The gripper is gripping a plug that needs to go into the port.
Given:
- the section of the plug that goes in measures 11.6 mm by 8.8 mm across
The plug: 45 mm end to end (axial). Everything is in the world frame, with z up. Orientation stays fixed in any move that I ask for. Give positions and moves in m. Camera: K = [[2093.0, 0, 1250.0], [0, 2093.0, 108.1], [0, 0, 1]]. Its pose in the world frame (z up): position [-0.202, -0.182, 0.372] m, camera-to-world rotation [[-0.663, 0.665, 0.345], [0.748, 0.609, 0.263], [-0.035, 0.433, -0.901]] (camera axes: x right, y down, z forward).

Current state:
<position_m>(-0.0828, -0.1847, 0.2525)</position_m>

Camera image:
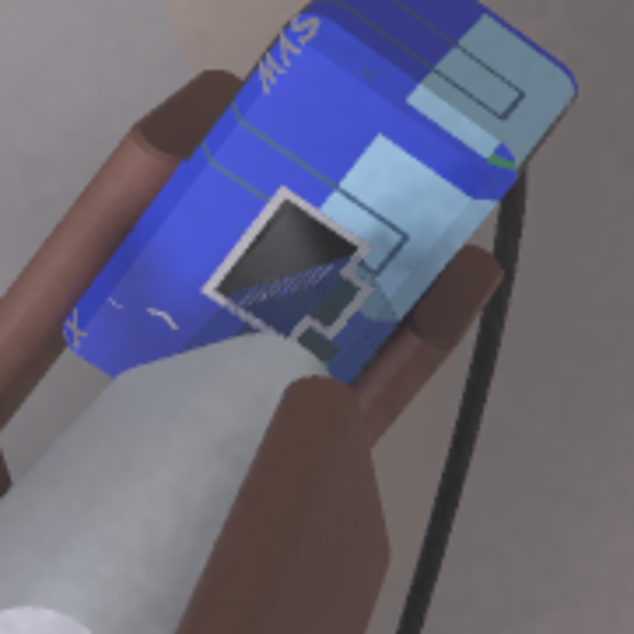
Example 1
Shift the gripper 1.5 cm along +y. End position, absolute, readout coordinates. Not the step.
(-0.0828, -0.1697, 0.2525)
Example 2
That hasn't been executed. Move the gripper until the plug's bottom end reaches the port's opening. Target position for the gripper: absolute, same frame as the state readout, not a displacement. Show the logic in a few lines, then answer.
Now at (-0.0828, -0.1847, 0.2525)
Move by (0.0041, -0.0040, -0.0064)
x: -0.0828 + 0.0041 = -0.0787
y: -0.1847 - 0.0040 = -0.1887
z: 0.2525 - 0.0064 = 0.2461
Answer: (-0.0787, -0.1887, 0.2461)
